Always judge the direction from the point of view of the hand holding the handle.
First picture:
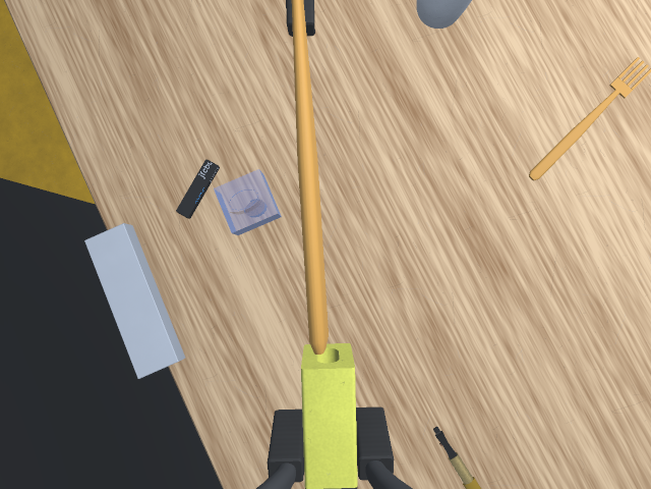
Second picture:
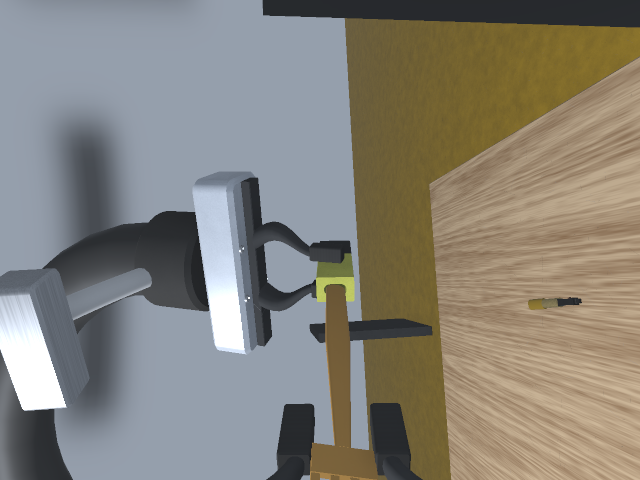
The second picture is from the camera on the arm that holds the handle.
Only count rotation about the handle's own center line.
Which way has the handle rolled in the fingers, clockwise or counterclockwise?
clockwise
